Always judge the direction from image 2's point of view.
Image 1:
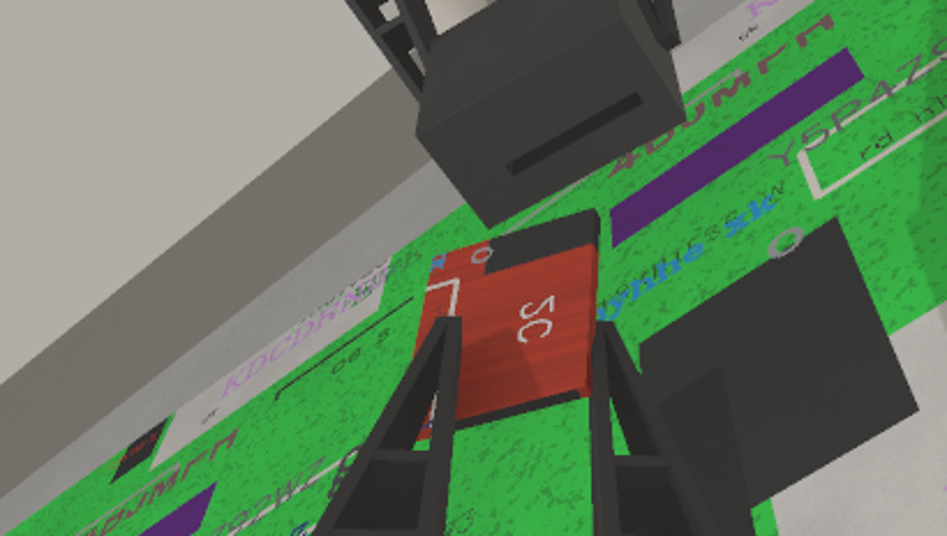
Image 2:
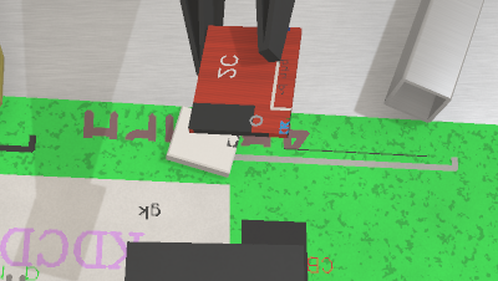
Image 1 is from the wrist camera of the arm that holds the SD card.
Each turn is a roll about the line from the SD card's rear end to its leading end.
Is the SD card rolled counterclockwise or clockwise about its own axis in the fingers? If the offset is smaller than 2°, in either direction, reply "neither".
Clockwise
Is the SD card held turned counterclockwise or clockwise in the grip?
Clockwise
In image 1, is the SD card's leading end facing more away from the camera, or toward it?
Away
